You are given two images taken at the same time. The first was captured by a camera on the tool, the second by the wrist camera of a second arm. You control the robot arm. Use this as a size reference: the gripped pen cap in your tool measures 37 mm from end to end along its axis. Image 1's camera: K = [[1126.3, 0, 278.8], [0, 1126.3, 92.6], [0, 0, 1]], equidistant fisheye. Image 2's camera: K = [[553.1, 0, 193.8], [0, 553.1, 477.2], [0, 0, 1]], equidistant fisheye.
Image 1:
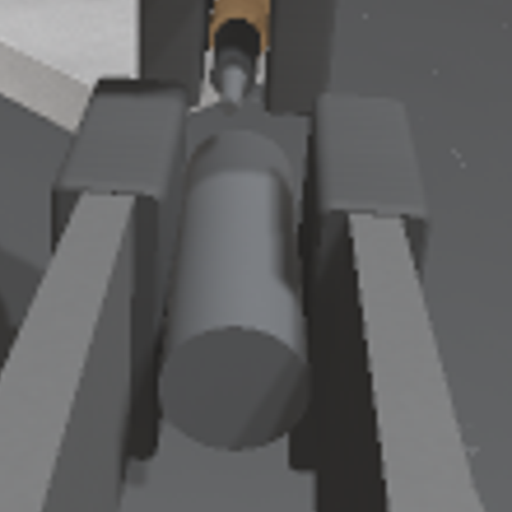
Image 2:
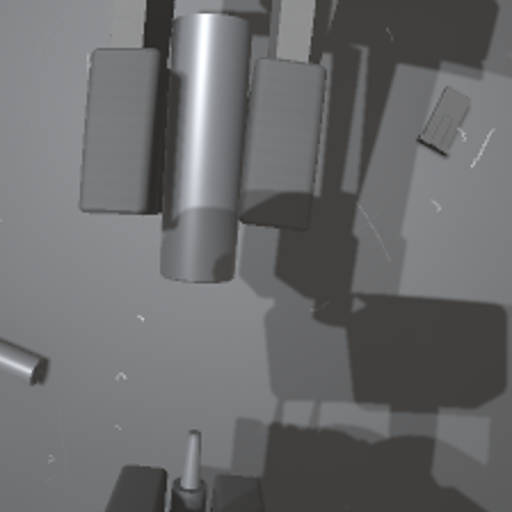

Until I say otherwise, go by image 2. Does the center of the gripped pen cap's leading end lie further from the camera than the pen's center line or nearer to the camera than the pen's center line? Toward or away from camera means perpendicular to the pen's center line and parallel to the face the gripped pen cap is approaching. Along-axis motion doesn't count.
nearer
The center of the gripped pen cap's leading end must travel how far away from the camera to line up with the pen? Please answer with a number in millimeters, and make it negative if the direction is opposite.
3.5
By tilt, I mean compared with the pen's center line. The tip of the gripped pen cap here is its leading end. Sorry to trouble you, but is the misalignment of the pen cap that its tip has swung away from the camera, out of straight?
Yes
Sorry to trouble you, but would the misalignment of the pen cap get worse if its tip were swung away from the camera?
Yes
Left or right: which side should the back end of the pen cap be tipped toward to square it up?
Right
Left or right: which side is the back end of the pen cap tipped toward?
Left
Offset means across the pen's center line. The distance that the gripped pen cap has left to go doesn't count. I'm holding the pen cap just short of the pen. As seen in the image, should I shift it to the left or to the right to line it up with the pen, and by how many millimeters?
To the right, 1.9 mm
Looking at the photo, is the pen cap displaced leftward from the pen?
Yes
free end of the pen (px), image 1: (229,108)
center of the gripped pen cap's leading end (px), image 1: (237,178)
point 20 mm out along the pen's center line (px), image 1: (220,182)
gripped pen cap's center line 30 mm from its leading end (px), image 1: (235,339)
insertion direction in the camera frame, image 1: [0.01, -0.38, 0.92]
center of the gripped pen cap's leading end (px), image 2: (196,276)
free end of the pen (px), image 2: (195,432)
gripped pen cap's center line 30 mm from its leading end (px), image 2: (209,69)
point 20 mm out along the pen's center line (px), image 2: (206,311)
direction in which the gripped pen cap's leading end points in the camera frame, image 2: [-0.06, 0.86, 0.51]
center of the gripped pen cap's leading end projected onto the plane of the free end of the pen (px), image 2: (182,439)
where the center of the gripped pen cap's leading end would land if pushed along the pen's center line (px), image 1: (246,82)
